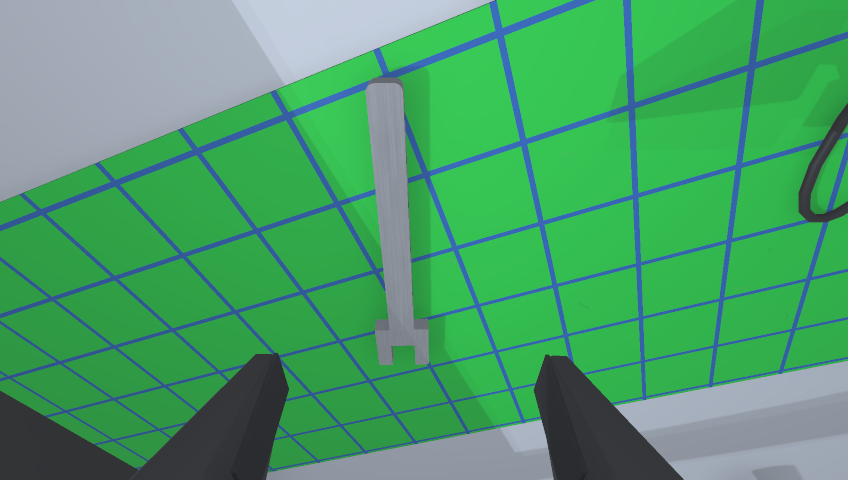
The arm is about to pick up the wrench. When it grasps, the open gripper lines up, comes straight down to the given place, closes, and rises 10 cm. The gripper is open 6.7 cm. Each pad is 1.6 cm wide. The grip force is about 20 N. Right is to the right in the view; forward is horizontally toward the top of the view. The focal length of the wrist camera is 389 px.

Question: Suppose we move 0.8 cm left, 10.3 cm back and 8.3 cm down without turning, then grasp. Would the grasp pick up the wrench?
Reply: Yes.

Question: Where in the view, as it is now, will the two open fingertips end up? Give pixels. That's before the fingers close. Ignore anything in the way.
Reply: [347, 356] and [460, 356]

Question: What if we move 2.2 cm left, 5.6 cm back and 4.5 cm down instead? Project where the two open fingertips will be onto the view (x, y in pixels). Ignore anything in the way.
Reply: [289, 360] and [441, 361]

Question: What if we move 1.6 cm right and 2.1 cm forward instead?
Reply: [336, 316] and [623, 318]

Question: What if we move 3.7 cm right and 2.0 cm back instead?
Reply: [426, 411] and [652, 412]

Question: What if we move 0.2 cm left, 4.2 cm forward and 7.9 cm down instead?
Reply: [315, 112] and [499, 116]
